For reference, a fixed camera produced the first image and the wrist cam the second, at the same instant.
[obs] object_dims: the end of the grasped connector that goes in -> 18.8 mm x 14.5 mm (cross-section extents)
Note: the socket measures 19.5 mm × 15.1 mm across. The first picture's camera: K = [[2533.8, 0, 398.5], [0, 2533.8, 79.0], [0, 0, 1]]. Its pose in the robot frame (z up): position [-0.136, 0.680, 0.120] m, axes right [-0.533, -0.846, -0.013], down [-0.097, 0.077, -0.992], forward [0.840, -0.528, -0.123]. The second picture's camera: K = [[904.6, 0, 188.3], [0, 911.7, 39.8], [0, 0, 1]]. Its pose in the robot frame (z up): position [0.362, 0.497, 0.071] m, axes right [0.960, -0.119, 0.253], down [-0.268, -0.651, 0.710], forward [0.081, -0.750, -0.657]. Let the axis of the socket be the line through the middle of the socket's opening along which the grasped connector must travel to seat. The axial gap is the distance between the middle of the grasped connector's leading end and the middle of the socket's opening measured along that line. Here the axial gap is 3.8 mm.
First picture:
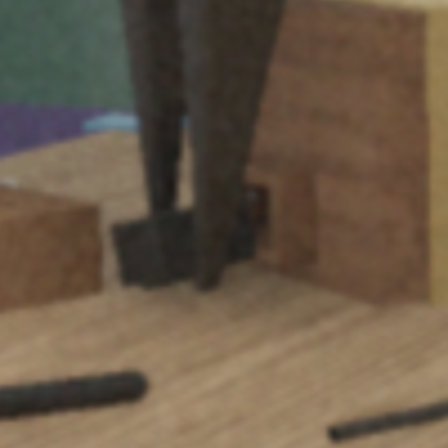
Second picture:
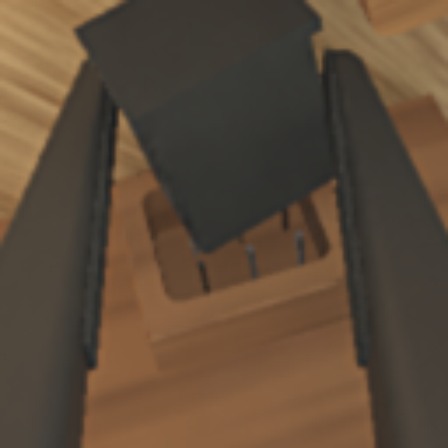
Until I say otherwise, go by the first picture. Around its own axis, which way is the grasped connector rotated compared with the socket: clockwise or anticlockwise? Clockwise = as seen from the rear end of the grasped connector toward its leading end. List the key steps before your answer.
Across its leading end, its midline runs from (224, 199) to (237, 260)
Matched to the socket, that would run from (227, 199) to (233, 260)
So it's rolled about 12° anticlockwise
Final answer: anticlockwise
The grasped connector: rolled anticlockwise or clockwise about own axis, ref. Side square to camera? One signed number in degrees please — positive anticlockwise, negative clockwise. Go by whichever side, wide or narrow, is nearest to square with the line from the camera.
-3
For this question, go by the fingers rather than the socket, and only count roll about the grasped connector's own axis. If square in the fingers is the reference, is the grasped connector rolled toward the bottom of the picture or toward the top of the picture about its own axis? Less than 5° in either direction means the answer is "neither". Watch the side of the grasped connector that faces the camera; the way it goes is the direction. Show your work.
Across its leading end, its midline runs from (224, 199) to (237, 260)
Square in the fingers, that would run from (232, 201) to (228, 258)
So it's rolled about 27° toward the top of the picture
Final answer: up
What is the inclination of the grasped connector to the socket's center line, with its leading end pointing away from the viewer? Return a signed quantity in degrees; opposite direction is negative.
6
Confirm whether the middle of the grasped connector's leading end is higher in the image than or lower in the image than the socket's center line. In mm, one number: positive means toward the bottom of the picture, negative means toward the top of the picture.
3.1
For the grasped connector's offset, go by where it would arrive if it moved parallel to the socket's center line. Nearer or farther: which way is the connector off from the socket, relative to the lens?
Farther
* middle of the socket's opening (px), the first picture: (250, 214)
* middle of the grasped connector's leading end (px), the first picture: (230, 230)
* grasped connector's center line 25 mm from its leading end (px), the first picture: (140, 252)
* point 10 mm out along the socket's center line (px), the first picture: (212, 218)
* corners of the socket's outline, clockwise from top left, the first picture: (230, 176), (270, 187), (272, 252), (231, 239)
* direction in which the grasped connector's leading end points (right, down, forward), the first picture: [0.77, -0.17, 0.61]
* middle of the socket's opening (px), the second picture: (233, 223)
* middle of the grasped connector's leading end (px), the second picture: (245, 172)
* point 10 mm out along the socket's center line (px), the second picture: (225, 176)
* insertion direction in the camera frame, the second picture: [0.12, 0.65, 0.75]
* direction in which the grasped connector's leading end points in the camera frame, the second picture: [0.25, 0.67, 0.70]
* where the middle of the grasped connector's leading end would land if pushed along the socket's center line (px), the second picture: (247, 189)
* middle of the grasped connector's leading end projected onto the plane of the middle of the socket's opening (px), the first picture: (245, 228)
